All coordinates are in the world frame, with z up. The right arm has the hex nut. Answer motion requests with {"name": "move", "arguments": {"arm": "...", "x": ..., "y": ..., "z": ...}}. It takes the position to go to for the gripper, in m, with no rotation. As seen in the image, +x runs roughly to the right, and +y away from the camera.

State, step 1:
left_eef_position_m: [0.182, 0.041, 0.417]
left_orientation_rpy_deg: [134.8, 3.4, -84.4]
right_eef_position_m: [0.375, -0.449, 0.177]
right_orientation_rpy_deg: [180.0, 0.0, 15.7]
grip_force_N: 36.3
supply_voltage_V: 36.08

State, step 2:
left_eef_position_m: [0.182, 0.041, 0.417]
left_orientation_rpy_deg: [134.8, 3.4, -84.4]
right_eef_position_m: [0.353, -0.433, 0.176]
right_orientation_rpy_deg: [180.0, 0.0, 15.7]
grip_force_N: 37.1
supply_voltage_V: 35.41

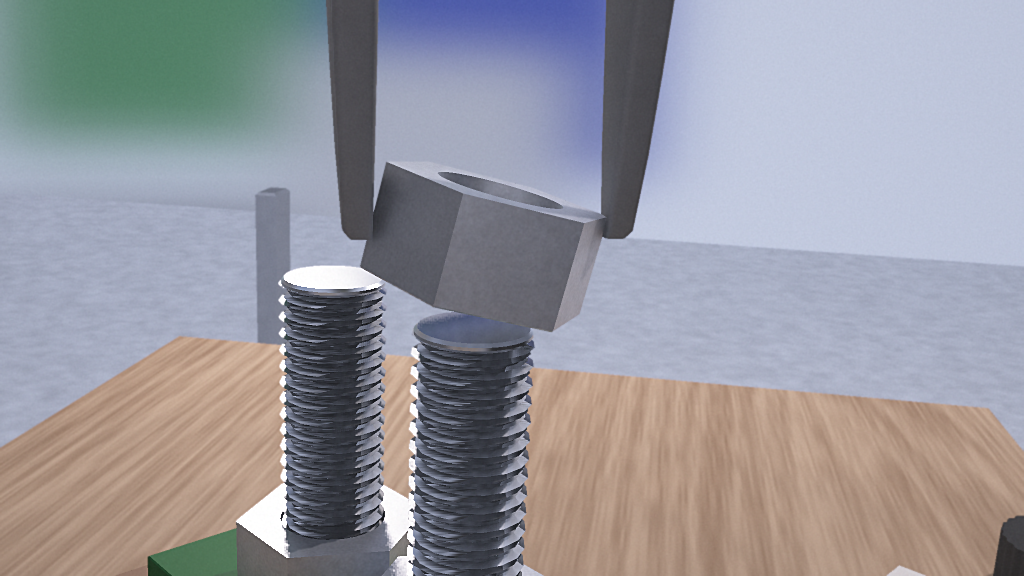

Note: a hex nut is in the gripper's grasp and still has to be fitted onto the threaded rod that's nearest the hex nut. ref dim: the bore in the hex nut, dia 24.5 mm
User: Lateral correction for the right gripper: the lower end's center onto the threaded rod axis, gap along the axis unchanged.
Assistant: {"name": "move", "arguments": {"arm": "right", "x": 0.354, "y": -0.435, "z": 0.176}}
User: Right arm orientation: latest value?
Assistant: [180.0, 0.0, 15.7]
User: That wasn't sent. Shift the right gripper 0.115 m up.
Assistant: {"name": "move", "arguments": {"arm": "right", "x": 0.353, "y": -0.433, "z": 0.291}}
